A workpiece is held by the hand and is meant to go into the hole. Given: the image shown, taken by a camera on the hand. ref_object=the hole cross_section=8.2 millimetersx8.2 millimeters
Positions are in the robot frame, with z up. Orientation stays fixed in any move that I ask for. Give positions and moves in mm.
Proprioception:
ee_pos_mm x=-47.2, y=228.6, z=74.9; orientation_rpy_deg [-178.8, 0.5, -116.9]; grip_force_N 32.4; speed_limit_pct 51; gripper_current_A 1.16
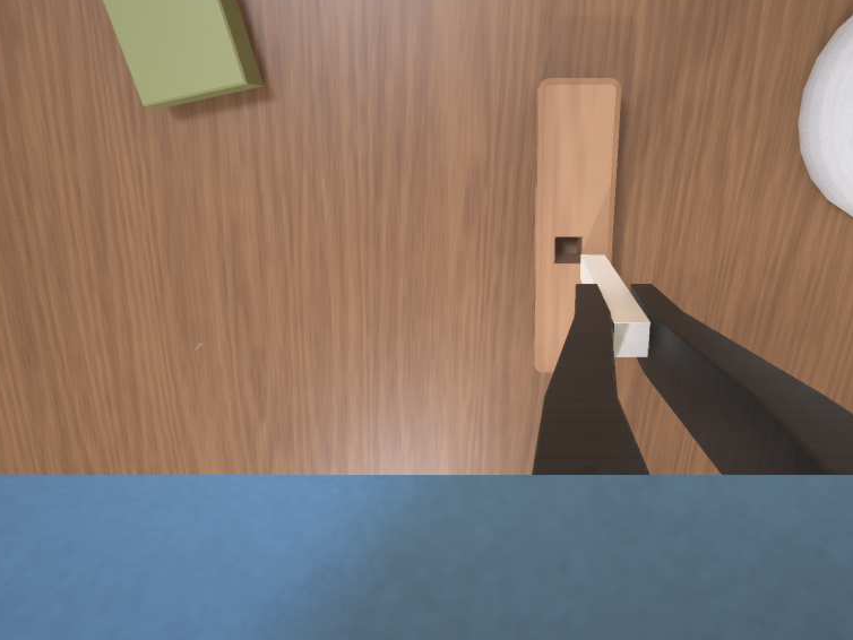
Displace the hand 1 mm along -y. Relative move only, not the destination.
x=0.0, y=-1.0, z=0.0
